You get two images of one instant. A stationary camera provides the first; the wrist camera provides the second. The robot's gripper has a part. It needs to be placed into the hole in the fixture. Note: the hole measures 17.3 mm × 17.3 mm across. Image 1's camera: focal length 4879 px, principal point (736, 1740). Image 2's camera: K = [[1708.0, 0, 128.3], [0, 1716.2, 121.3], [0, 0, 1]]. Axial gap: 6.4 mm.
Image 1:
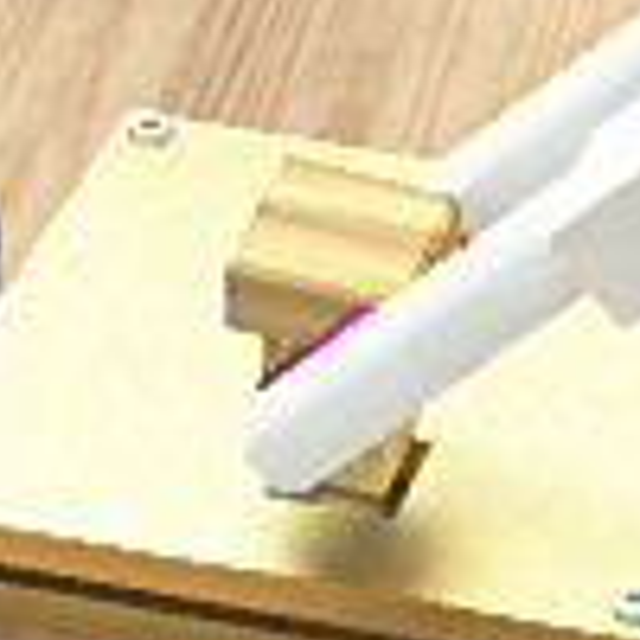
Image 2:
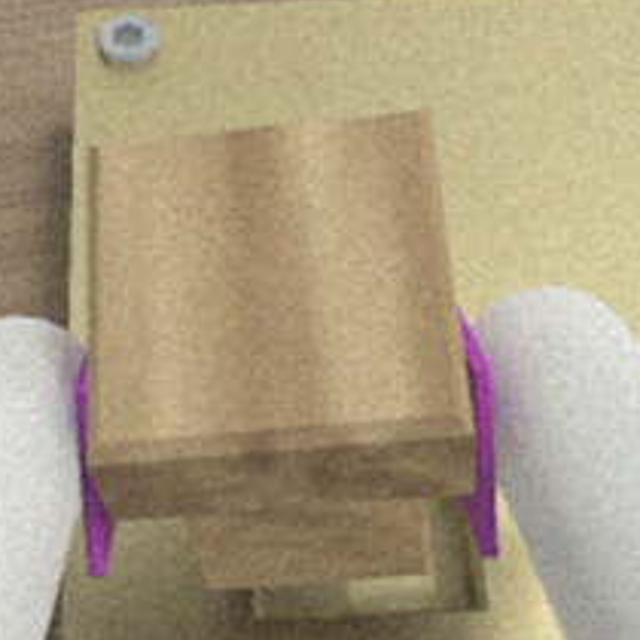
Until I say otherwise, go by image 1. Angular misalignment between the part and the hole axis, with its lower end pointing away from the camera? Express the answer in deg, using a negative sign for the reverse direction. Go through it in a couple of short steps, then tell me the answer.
Lower end at (341, 445)
30 mm back along its center line: (343, 259)
If it were straight, that would be at (331, 241)
The difference has a component of 16.4 px closer to the camera
At about 4.38 px/mm, that's 16.4 / 4.38 = 3.7 mm
Its upper end leans asin(3.7 / 30) = 7° that way, so its lower end points farther from the camera
Answer: 7
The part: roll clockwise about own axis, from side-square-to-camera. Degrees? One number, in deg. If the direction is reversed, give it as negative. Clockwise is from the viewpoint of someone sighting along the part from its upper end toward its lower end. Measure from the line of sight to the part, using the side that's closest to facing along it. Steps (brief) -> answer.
Across its lower end, its midline runs from (286, 431) to (397, 459)
Square to the camera, that would run from (283, 443) to (400, 447)
So it's rolled about 18° clockwise
Answer: 18
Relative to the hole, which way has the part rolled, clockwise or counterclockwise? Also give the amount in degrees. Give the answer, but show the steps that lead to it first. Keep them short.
Across its lower end, its midline runs from (286, 431) to (397, 459)
Matched to the hole, that would run from (286, 431) to (397, 459)
So it's rolled about 0°
Answer: 0°
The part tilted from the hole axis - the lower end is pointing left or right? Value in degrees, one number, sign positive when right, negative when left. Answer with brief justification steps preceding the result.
Lower end at (341, 445)
30 mm back along its center line: (343, 259)
If it were straight, that would be at (331, 241)
The difference has a component of 11.7 px right
At about 7.94 px/mm, that's 11.7 / 7.94 = 1.5 mm
Its upper end leans asin(1.5 / 30) = 3° that way, so its lower end points left
Answer: -3
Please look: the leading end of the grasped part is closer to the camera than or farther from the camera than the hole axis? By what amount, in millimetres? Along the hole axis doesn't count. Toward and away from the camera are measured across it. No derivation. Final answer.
4.4 mm closer
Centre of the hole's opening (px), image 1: (347, 467)
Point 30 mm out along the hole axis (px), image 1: (337, 267)
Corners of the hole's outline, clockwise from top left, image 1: (306, 420), (429, 442), (389, 515), (264, 493)
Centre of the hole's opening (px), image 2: (361, 507)
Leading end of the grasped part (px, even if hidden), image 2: (311, 483)
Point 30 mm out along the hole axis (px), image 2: (374, 309)
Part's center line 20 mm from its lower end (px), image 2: (287, 375)
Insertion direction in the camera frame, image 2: [0.07, 0.63, 0.77]
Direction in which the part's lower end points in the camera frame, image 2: [0.17, 0.55, 0.81]
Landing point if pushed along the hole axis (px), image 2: (310, 519)
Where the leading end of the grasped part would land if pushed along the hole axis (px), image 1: (343, 487)
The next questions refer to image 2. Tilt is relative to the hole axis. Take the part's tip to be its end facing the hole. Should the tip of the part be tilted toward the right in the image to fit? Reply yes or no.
no
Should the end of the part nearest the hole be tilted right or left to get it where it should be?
left
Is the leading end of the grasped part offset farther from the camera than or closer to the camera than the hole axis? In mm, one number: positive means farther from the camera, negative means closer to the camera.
-1.5
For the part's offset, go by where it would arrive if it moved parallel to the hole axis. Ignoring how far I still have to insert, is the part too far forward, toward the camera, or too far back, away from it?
It's too far forward.
